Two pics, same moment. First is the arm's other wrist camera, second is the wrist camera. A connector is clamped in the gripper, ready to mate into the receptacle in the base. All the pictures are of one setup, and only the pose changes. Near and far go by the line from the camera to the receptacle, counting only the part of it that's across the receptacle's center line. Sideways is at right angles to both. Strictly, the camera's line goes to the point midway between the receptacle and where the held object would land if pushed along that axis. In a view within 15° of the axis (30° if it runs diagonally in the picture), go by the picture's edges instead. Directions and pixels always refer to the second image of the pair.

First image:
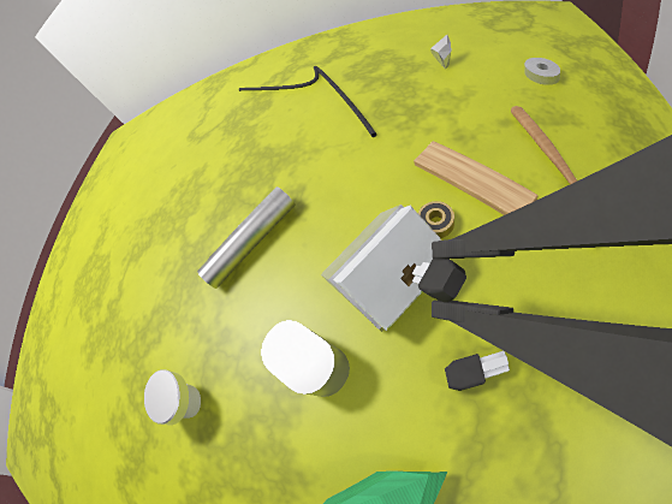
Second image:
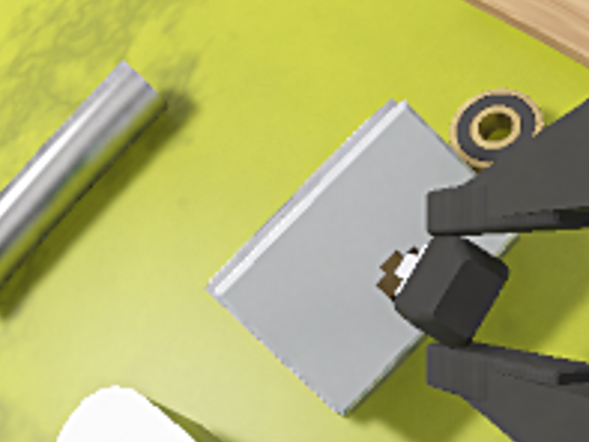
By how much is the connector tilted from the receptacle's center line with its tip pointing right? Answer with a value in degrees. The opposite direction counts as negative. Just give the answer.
+1

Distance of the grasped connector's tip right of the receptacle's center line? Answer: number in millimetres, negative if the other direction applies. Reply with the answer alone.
+1.3

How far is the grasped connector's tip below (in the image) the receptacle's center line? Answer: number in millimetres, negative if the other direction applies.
-0.8

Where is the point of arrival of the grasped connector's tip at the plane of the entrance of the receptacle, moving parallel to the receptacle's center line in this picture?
(411, 273)

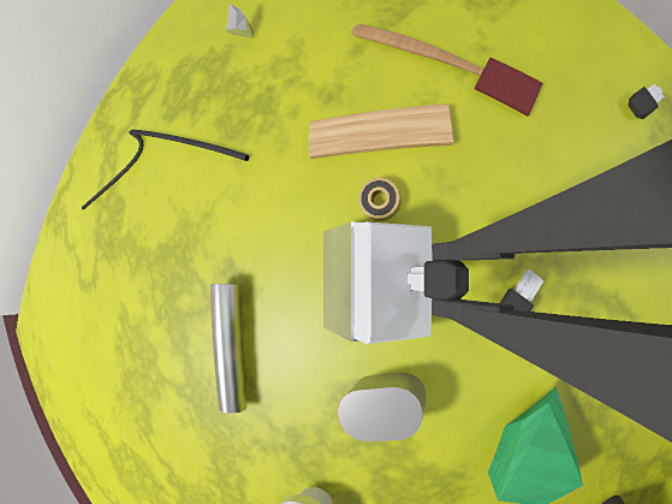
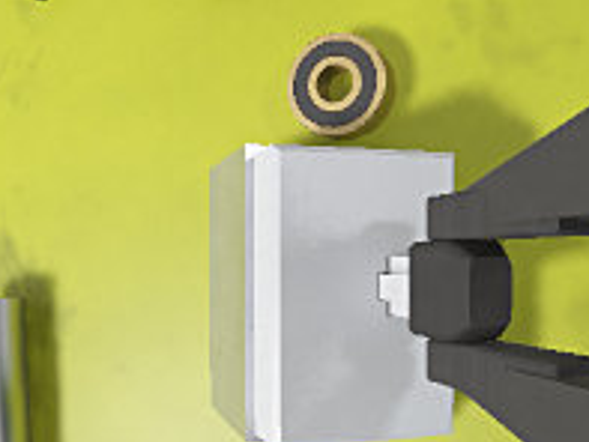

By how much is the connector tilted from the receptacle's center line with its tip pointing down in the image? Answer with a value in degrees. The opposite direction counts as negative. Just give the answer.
0

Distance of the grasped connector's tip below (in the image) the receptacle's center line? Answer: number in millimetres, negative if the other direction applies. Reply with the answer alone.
0.0

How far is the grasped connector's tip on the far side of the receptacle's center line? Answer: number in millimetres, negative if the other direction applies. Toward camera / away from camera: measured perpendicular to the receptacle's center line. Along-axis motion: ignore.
0.0

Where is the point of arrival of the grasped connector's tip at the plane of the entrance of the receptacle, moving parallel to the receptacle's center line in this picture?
(404, 285)

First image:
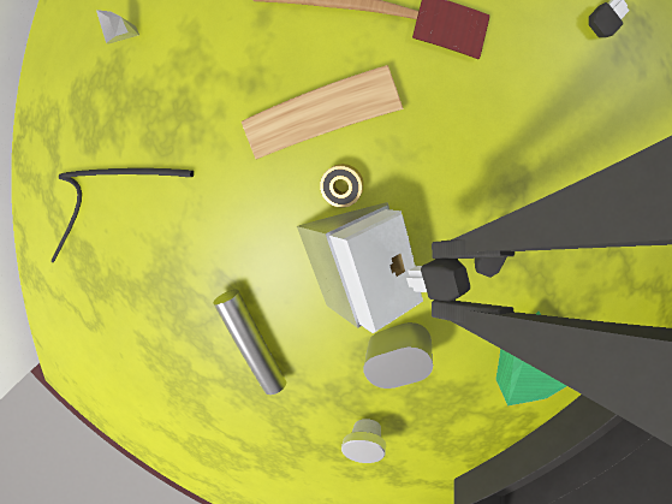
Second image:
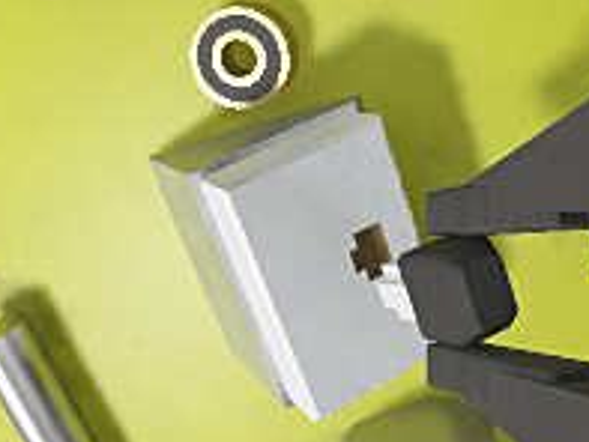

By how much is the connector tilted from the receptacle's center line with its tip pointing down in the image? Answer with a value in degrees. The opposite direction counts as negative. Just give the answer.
+9

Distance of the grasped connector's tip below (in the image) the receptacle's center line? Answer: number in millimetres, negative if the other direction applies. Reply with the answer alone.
+4.0

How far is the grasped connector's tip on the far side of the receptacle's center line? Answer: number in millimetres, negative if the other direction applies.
-1.1

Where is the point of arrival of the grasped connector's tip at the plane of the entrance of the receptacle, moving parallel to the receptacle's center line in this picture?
(363, 266)

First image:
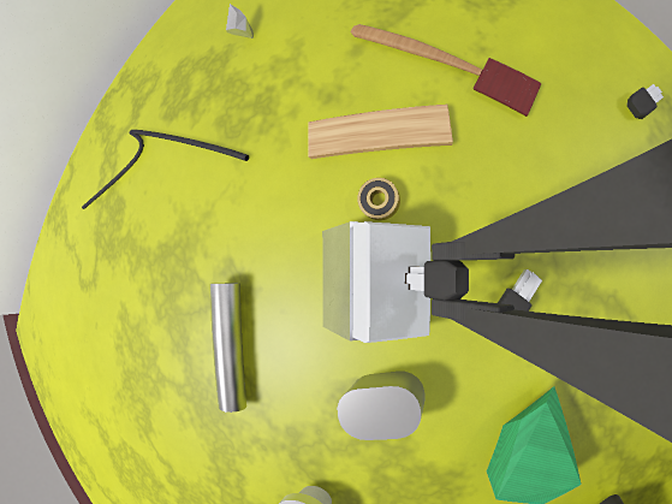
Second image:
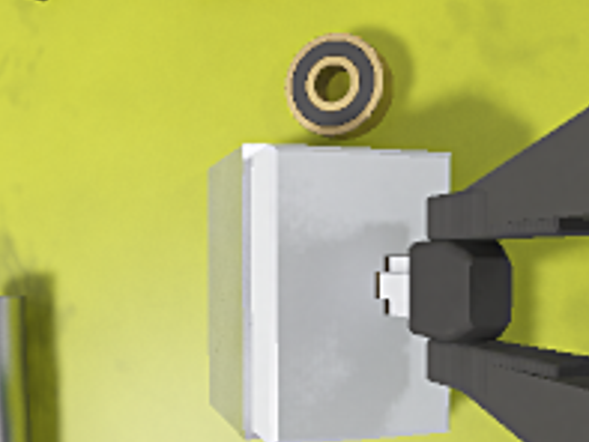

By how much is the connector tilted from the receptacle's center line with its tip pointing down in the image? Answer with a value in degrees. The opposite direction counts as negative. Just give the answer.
0

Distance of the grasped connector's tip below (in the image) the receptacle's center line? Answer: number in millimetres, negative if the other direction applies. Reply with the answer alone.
+0.1

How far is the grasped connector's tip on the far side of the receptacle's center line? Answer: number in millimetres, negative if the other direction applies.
+0.1

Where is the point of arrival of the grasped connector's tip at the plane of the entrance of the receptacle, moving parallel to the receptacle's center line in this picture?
(401, 285)

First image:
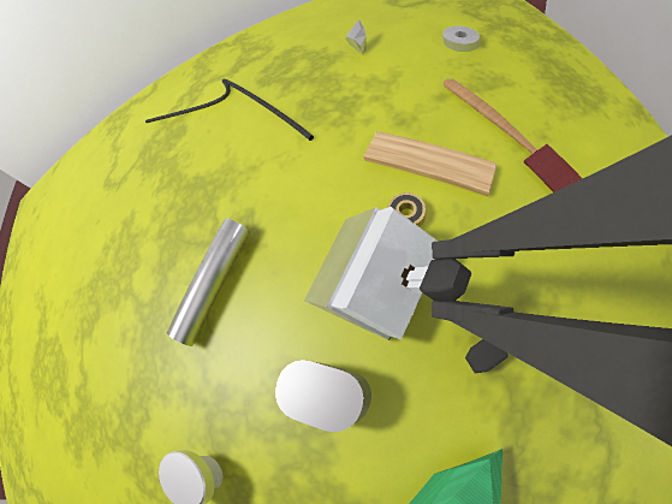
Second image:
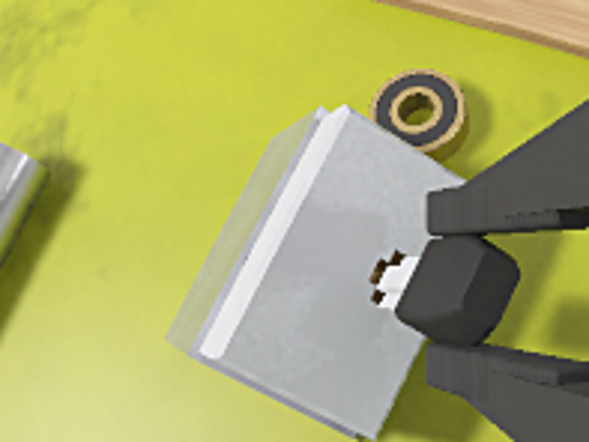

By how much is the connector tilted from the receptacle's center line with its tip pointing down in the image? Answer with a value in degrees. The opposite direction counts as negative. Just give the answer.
+2

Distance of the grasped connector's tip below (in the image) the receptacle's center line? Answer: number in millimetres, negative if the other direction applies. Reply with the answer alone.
+1.6

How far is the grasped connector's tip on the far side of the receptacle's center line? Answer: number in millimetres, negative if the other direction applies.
-1.1

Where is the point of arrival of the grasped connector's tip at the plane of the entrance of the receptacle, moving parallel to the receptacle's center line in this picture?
(391, 290)
